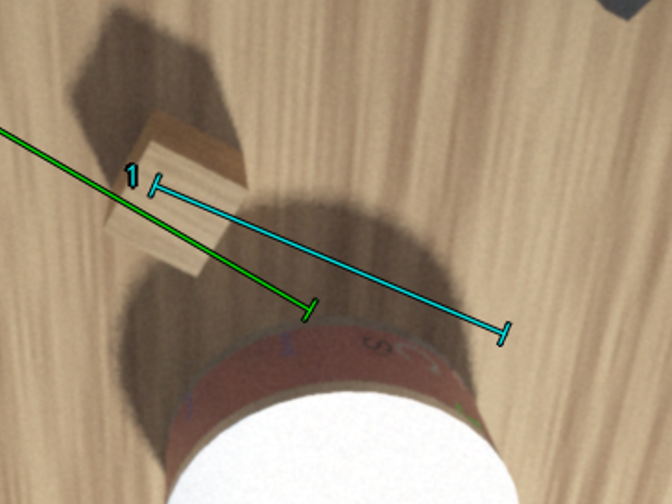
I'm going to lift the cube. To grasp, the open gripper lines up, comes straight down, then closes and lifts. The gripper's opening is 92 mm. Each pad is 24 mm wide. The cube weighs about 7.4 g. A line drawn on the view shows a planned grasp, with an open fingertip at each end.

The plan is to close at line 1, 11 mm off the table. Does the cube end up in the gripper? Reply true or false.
false
